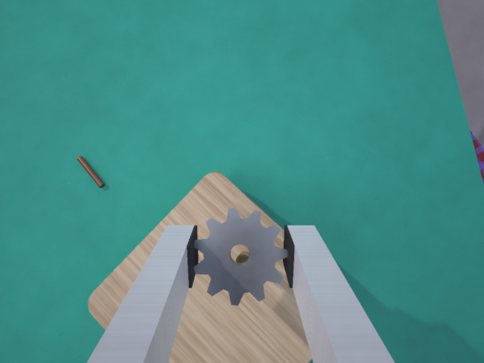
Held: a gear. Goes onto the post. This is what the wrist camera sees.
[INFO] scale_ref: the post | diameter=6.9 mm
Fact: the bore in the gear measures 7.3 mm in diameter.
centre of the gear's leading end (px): (240, 253)
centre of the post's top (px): (243, 261)
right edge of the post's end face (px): (250, 261)
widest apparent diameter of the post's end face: 14 px
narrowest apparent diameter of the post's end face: 14 px
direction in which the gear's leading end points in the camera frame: [0.00, 0.18, 0.98]
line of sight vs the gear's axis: 2.7 degrees

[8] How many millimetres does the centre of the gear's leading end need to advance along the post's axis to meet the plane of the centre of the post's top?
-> Unclear when looking along the axis: probably 3 to 18 mm. A look from the side would help.
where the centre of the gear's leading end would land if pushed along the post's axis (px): (240, 252)
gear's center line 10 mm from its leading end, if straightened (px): (239, 254)

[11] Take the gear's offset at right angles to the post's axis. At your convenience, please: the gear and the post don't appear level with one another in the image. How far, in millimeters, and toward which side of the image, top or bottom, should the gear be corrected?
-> Toward the bottom, 3.9 mm

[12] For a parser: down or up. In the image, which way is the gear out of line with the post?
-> up
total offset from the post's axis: 4.0 mm
